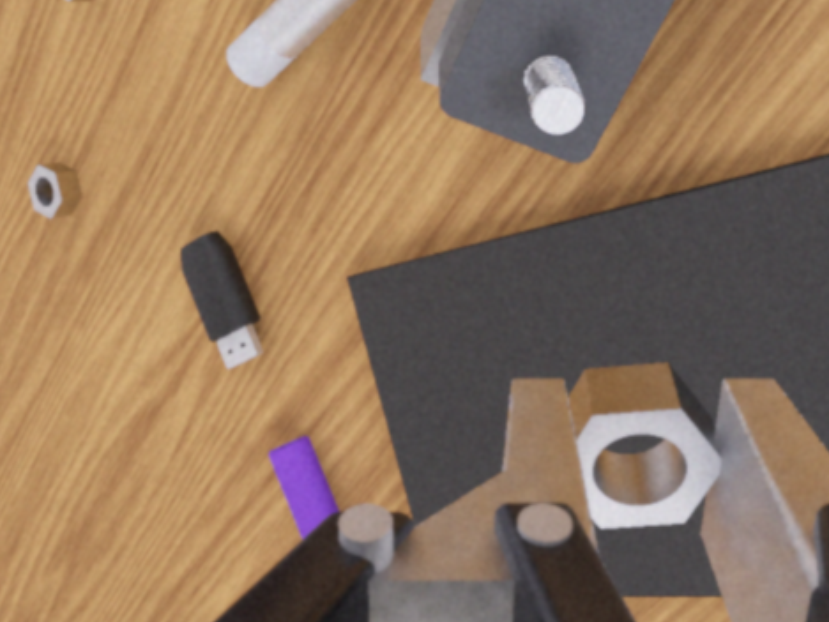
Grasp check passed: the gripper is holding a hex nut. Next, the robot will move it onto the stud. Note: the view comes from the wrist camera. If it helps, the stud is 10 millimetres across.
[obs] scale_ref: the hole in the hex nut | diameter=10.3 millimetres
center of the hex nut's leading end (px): [629, 420]
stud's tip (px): [558, 110]
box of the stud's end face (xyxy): [532, 86, 584, 134]
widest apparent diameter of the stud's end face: 53 px
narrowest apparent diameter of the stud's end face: 47 px
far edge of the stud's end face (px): [565, 133]
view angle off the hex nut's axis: 40°
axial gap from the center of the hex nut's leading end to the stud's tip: 82 mm
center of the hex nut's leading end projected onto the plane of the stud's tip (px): [552, 136]

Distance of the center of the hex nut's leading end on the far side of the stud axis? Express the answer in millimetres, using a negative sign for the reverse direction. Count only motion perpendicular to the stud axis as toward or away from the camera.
5

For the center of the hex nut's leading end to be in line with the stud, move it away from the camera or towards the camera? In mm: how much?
5 mm towards
